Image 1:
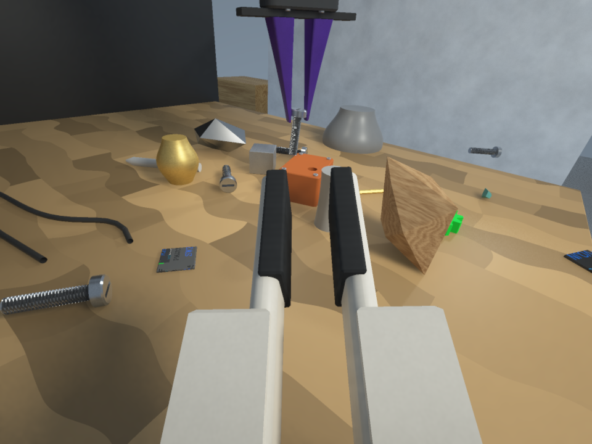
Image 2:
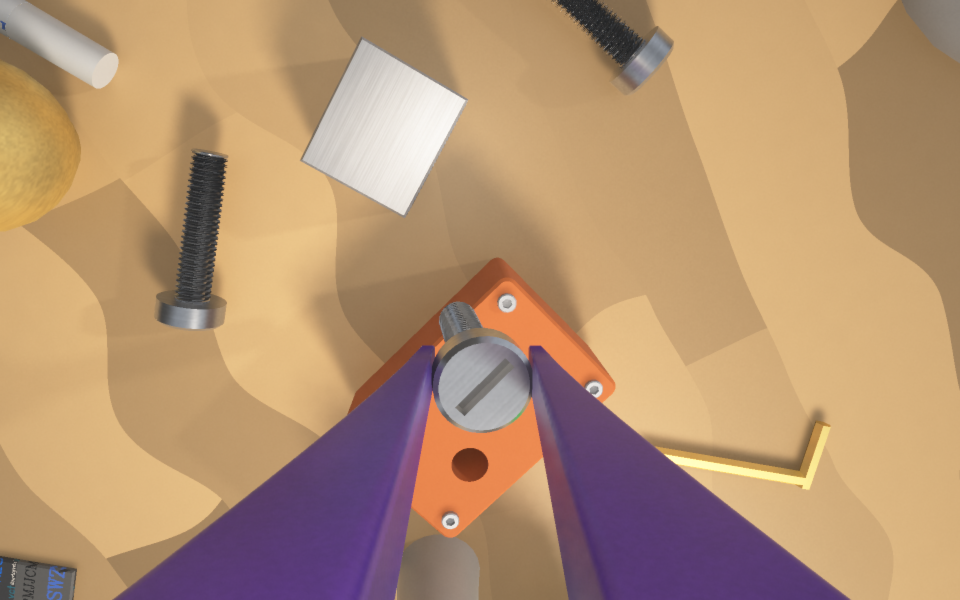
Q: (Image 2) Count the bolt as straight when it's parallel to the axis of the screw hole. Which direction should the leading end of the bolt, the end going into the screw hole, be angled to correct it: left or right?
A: right
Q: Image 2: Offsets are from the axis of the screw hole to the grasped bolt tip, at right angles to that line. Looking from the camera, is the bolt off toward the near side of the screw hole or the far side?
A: Near side
